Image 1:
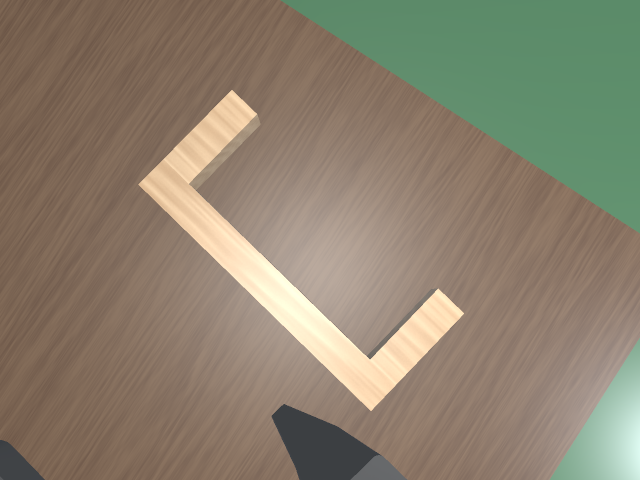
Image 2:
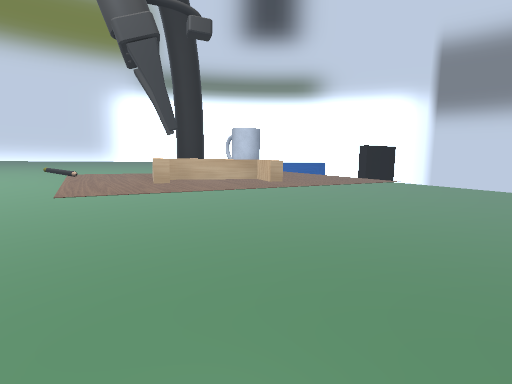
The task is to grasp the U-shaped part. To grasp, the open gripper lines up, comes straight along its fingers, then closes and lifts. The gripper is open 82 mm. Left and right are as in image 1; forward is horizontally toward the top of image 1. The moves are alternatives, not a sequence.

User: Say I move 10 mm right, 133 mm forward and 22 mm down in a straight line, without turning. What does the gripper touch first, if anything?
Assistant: Nothing

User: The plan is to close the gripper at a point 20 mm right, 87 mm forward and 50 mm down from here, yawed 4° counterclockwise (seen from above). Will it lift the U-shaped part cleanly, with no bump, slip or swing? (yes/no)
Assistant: yes

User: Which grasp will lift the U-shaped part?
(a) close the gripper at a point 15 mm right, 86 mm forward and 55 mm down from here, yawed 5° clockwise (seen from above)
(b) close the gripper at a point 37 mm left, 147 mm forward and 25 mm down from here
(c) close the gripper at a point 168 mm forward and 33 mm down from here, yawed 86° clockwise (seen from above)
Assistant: (a)

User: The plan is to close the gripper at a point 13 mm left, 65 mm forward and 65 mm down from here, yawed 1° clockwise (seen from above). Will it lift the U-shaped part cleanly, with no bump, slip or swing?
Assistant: No

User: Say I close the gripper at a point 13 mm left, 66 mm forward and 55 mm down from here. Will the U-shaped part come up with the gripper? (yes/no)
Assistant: no

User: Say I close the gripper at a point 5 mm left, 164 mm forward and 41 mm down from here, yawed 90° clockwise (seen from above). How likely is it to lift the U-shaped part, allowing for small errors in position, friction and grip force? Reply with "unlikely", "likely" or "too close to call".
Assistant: too close to call
